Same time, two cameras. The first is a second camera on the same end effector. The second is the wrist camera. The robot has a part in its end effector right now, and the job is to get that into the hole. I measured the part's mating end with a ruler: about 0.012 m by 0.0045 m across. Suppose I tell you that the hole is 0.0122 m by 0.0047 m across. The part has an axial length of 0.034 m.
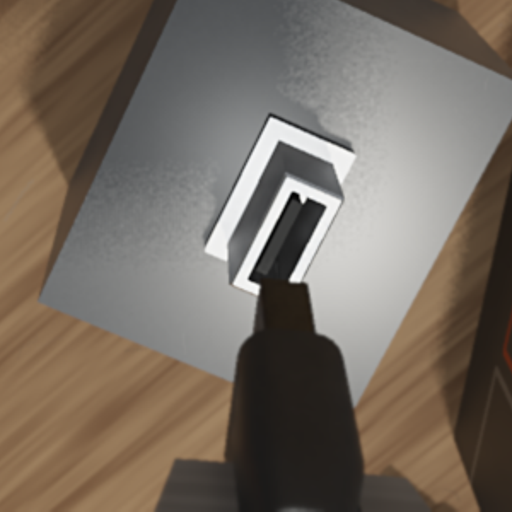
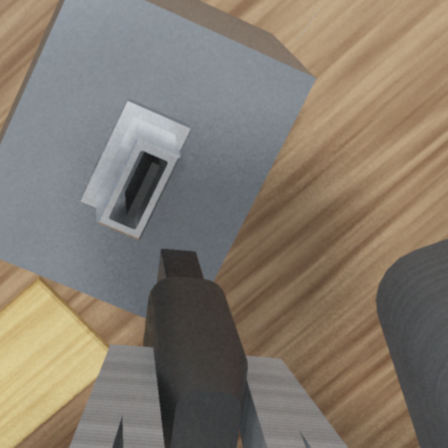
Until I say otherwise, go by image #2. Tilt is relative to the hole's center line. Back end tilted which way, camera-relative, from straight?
Toward the camera.
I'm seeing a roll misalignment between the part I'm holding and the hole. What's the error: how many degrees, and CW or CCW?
18° CCW
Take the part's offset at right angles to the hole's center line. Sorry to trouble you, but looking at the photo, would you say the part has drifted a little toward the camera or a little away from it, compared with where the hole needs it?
away
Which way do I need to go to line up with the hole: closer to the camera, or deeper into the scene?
Closer to the camera.
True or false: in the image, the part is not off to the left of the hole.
True
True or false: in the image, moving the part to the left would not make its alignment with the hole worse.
True
